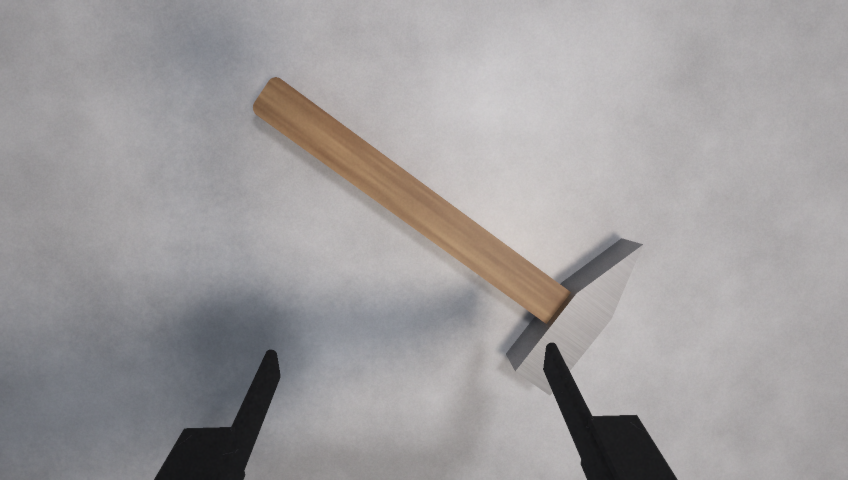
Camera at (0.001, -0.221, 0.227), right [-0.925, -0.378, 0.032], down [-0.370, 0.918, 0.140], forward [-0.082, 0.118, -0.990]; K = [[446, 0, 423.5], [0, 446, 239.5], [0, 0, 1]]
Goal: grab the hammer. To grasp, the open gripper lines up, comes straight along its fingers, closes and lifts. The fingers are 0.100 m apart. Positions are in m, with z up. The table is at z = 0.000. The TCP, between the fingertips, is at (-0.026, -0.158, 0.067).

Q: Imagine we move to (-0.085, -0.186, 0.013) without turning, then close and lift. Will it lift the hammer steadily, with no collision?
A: Yes
